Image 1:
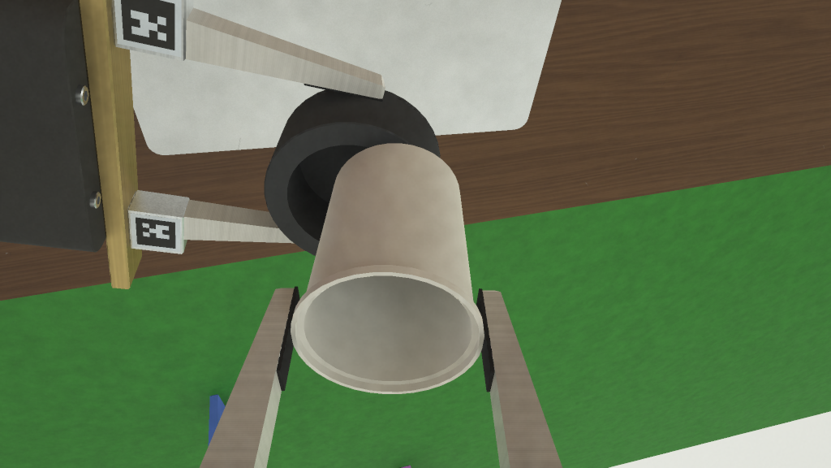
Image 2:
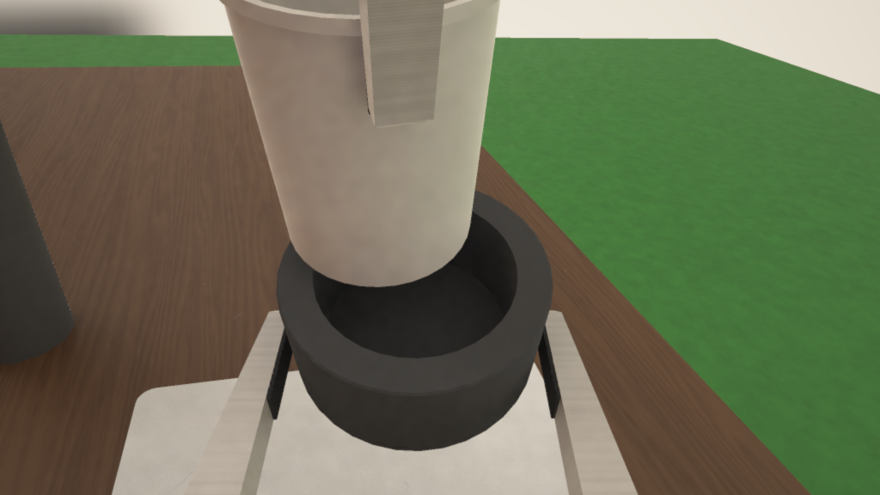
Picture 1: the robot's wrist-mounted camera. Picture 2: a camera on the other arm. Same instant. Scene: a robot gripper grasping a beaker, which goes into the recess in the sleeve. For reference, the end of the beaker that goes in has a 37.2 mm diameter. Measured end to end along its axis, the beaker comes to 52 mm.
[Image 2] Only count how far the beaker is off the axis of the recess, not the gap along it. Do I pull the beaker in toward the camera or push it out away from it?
Pull it in toward the camera, 12 mm.

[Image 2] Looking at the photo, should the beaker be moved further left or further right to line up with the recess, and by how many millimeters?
Further right, 7 mm
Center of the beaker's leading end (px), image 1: (396, 198)
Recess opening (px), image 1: (353, 202)
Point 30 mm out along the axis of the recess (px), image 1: (341, 272)
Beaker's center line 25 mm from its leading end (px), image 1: (393, 256)
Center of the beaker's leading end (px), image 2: (380, 215)
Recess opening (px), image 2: (415, 268)
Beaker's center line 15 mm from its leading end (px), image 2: (376, 158)
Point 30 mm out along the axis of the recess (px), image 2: (415, 146)
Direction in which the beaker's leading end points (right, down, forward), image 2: [-0.03, 0.66, 0.75]
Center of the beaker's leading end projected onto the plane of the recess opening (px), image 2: (381, 225)
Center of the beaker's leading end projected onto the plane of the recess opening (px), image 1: (397, 192)

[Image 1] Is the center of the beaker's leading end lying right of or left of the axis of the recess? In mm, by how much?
13 mm right

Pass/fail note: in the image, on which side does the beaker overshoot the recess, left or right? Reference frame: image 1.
Right
